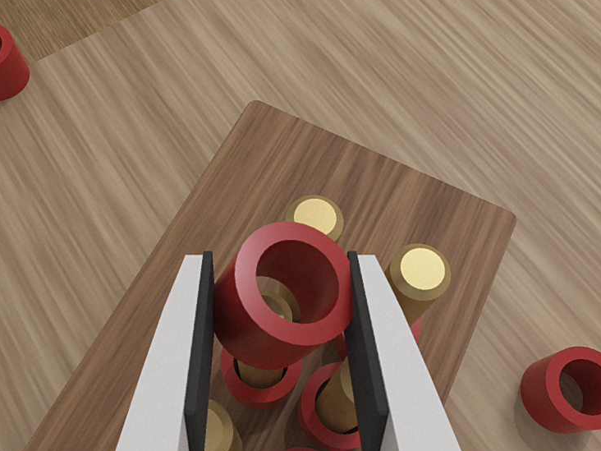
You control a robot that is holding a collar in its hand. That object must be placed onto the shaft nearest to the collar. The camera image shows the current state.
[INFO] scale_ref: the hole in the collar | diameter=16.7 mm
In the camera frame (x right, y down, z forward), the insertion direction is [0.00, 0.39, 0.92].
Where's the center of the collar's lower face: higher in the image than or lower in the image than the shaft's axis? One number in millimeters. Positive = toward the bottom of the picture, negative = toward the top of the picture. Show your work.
Bottom at (264, 312), shaft at (261, 316)
Gap along the axis ≈ 4.2 mm
Pushed straight on, it lands at (264, 317)
Its miss has a component of 0.9 px toward the bottom of the picture
Scale that way ≈ 4.45 px/mm
Offset = 0.9 / 4.45 = 0.2 mm
Answer: 0.2
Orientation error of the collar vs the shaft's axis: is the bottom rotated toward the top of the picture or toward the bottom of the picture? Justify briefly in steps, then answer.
Bottom at (264, 312)
10 mm back along its center line: (281, 296)
If it were straight, that would be at (264, 299)
The difference has a component of 3.3 px toward the top of the picture
At about 4.88 px/mm, that's 3.3 / 4.88 = 0.7 mm
Its top leans asin(0.7 / 10) = 4° that way, so its bottom points toward the bottom of the picture
Answer: down
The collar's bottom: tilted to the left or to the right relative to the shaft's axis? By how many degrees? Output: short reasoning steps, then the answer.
Bottom at (264, 312)
10 mm back along its center line: (281, 296)
If it were straight, that would be at (264, 299)
The difference has a component of 16.6 px to the right
At about 5.07 px/mm, that's 16.6 / 5.07 = 3.3 mm
Its top leans asin(3.3 / 10) = 19° that way, so its bottom points to the left
Answer: left, 19°
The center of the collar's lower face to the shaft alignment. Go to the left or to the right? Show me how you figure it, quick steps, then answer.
Bottom at (264, 312), shaft at (261, 316)
Gap along the axis ≈ 4.2 mm
Pushed straight on, it lands at (264, 317)
Its miss has a component of 3.4 px to the right
Scale that way ≈ 4.56 px/mm
Offset = 3.4 / 4.56 = 0.7 mm
Answer: left
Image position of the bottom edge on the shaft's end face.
(261, 339)
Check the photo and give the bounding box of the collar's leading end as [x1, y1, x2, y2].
[209, 259, 317, 369]
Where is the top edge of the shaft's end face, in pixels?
(261, 295)
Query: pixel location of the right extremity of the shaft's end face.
(283, 316)
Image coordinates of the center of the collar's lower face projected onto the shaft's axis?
(261, 311)
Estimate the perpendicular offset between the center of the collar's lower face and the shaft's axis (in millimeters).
0.8 mm
